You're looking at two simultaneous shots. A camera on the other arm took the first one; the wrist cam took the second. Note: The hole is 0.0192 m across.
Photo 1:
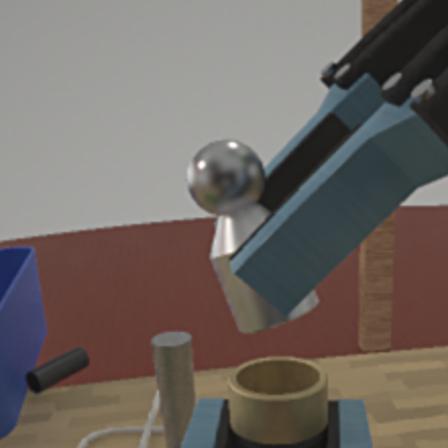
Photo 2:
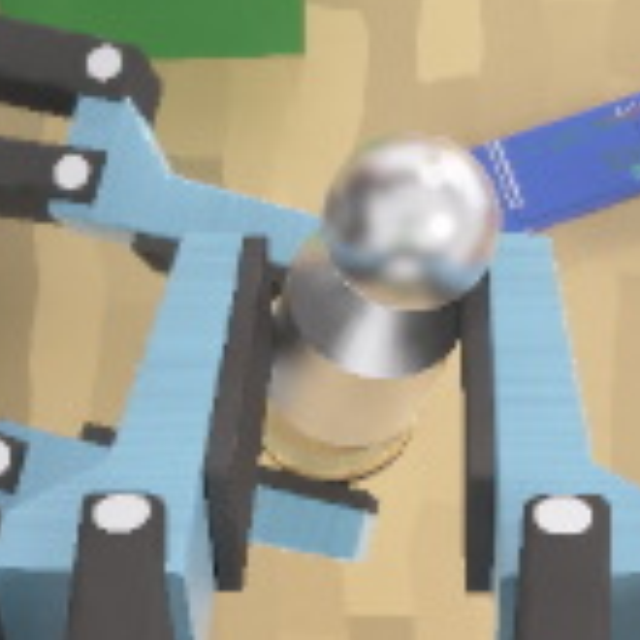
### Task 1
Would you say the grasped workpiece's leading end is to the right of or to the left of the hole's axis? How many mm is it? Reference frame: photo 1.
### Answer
Right, 0.6 mm

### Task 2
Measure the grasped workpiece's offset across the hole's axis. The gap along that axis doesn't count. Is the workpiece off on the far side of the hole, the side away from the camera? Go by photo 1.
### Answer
Yes

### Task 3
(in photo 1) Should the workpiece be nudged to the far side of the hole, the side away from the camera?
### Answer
No

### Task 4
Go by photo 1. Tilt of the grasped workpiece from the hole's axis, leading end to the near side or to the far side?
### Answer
Near side

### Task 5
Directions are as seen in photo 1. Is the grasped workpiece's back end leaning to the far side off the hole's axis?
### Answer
Yes

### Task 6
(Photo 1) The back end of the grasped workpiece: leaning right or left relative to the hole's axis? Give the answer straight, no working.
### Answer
Left

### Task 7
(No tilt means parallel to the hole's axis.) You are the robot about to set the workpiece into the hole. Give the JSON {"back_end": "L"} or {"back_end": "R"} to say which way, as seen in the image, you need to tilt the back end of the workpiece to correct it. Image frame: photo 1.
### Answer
{"back_end": "R"}
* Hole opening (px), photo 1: x=278, y=376
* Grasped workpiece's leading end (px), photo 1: x=279, y=316
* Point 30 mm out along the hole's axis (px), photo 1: x=275, y=247
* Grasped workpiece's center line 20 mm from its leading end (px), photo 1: x=247, y=232
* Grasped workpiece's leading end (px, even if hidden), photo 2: x=344, y=369
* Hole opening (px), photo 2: x=330, y=377
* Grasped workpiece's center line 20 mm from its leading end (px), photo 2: x=382, y=284
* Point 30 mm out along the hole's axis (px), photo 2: x=324, y=338
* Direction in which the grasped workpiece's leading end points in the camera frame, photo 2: [-0.27, 0.46, 0.85]
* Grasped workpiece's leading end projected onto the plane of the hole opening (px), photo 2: x=345, y=384
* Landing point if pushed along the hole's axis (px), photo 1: x=280, y=372
